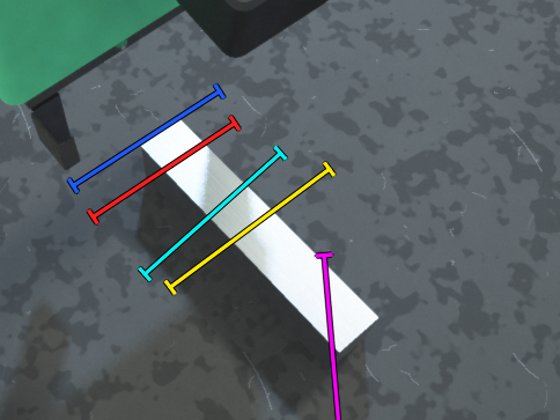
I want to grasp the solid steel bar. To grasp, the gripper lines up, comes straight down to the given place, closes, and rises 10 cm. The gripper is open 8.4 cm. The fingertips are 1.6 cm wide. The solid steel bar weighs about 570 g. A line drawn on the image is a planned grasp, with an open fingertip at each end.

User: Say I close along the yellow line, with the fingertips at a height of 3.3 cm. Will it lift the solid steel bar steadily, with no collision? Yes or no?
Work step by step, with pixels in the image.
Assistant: Open fingertips: (170, 287) and (329, 169)
Way in: clear.
Between the pads: nothing. They close 0.5 cm short of it.
Answer: No
